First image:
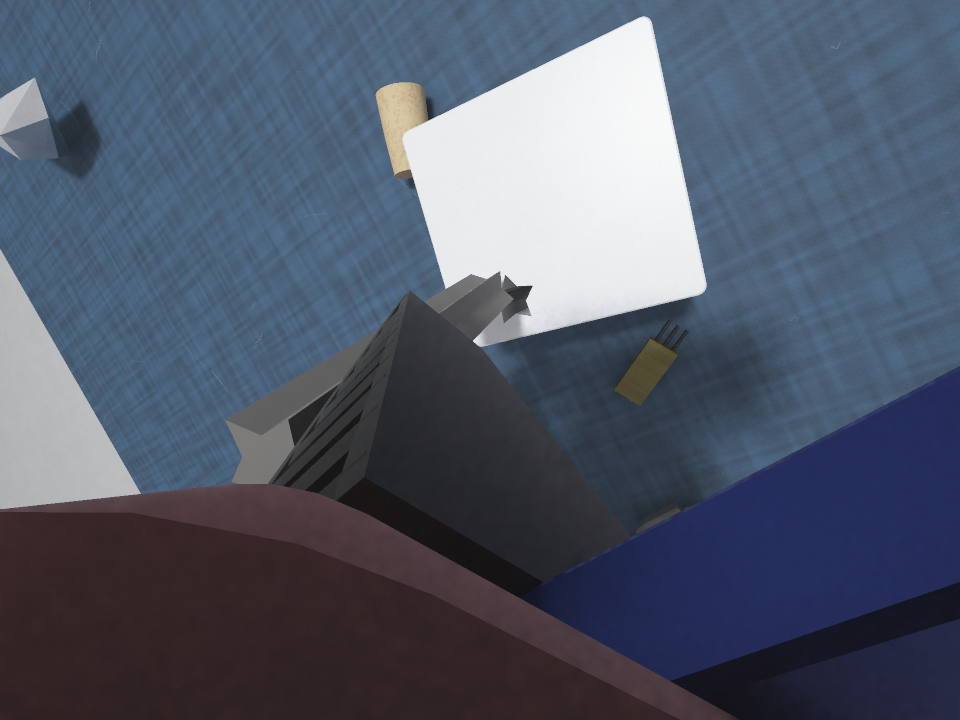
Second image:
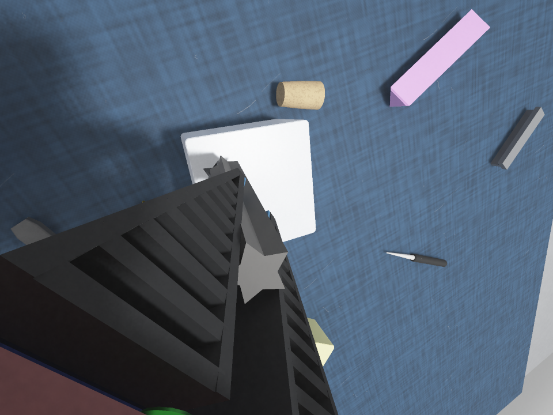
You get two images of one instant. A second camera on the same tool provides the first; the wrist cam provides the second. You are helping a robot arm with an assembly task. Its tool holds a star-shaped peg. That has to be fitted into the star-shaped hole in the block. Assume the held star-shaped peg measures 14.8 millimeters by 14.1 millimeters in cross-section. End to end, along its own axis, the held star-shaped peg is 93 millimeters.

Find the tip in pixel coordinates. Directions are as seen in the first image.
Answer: (488, 293)
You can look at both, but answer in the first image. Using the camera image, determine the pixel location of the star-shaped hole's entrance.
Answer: (512, 299)
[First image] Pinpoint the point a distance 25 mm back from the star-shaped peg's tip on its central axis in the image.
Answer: (461, 315)
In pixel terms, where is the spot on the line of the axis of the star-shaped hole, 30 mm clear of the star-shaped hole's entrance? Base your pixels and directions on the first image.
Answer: (477, 312)
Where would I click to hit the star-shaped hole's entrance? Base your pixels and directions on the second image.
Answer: (216, 174)
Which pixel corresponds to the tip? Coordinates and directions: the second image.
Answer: (225, 169)
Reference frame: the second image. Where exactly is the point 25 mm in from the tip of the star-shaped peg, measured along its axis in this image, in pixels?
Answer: (229, 182)
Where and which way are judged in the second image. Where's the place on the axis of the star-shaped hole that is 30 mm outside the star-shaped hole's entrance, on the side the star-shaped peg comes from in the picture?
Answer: (227, 187)
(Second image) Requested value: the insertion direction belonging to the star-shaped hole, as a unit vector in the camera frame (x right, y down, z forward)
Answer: [-0.37, -0.31, 0.87]
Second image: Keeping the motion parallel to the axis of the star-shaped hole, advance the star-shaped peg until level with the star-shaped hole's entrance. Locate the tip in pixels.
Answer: (222, 166)
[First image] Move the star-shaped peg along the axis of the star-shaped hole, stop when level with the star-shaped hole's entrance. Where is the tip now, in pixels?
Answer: (497, 290)
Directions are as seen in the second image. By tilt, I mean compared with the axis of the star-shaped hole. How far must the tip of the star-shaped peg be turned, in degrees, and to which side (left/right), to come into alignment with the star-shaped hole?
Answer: 7 degrees, left
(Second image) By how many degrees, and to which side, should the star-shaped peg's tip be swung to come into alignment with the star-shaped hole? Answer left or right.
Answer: 7 degrees, left
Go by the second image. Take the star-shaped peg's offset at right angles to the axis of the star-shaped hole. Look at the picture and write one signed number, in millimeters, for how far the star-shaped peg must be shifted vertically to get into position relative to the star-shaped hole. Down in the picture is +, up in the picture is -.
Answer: +4.3 mm
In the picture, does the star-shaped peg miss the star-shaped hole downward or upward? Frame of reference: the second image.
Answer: It misses upward in the picture.
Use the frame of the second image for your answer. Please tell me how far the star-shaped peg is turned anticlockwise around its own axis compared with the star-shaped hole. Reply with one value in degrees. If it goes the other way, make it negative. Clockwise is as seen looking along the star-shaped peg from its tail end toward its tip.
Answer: 26
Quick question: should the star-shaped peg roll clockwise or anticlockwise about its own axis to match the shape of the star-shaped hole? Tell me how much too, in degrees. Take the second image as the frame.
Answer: clockwise, 26°
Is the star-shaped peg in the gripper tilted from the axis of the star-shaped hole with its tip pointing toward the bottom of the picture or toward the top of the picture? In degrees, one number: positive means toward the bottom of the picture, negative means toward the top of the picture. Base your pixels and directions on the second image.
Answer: -2
